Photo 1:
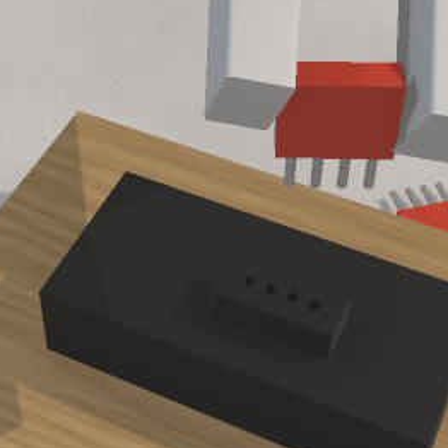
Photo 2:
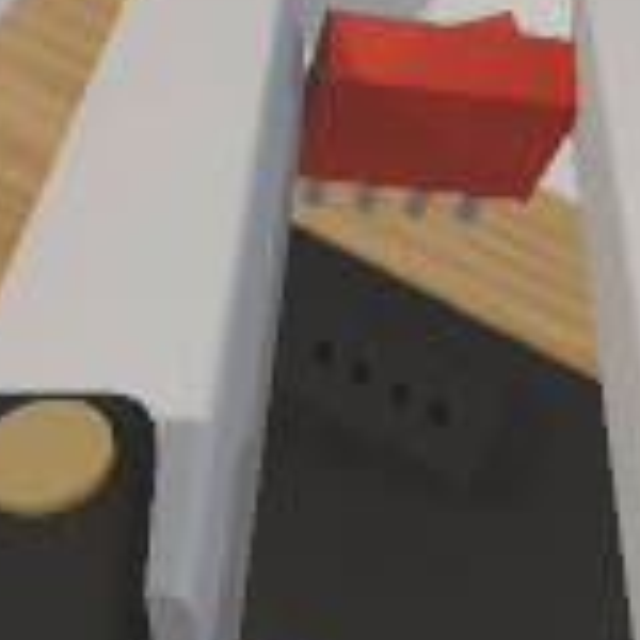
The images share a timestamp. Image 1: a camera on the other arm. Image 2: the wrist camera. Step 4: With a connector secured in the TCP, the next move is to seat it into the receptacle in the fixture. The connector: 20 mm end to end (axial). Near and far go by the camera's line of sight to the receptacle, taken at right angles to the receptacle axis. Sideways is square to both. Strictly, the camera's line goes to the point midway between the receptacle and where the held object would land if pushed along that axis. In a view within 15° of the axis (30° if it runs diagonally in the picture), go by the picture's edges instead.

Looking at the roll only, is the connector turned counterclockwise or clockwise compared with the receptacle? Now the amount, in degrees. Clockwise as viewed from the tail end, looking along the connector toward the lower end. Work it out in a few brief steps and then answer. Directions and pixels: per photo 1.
Across its lower end, its midline runs from (284, 183) to (372, 185)
Matched to the receptacle, that would run from (287, 171) to (370, 198)
So it's rolled about 24° counterclockwise
Answer: 24° counterclockwise

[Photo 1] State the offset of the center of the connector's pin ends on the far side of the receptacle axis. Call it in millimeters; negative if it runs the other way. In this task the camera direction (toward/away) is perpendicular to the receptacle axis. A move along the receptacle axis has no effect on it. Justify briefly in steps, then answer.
Photo 1: lower end at (328, 184), receptacle at (281, 292)
Photo 2: lower end at (389, 206), receptacle at (382, 382)
Let g be the gap along the axis, d the offset away from photo 1's camera, and s the offset to the right in photo 1
s ≈ 4.9 mm
In photo 1 it looks 14.8 mm out along the axis: 0.63 g + 0.78 d - 0.02 s = 14.8
In photo 2 it looks 10.1 mm out along the axis: 0.38 g - 0.87 d - 0.3 s = 10.1
Solving: g = 26.0 mm, d = -1.9 mm
Answer: -1.9

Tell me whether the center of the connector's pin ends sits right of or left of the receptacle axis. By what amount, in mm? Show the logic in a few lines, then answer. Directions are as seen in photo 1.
Lower end at (328, 184), receptacle at (281, 292)
Gap along the axis ≈ 26.1 mm
Pushed straight in, it lands at (313, 306)
Its miss has a component of 33.1 px right
Scale that way ≈ 6.74 px/mm
Offset = 33.1 / 6.74 = 4.9 mm
Answer: 4.9 mm right

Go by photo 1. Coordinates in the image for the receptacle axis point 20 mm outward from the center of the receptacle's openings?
(289, 201)

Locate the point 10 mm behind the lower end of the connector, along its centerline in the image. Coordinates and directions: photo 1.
(335, 129)

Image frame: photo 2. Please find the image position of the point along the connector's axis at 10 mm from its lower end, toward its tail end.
(421, 135)

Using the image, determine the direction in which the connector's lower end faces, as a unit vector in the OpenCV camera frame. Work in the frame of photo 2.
[-0.21, 0.54, 0.81]

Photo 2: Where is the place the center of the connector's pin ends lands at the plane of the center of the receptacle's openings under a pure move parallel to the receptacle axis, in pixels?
(327, 346)
